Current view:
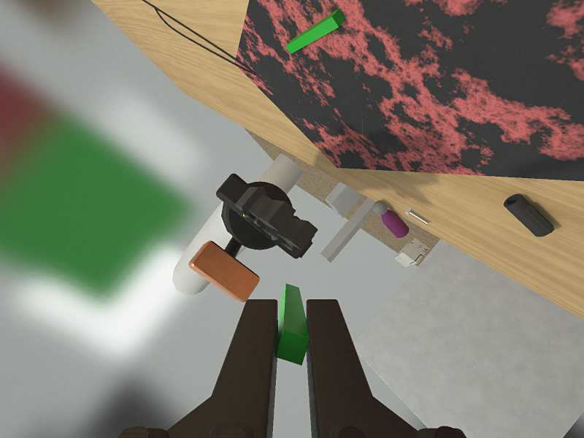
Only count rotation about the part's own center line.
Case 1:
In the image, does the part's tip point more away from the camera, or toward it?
Away
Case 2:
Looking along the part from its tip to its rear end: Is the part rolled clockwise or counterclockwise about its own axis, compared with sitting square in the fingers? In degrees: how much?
18° counterclockwise
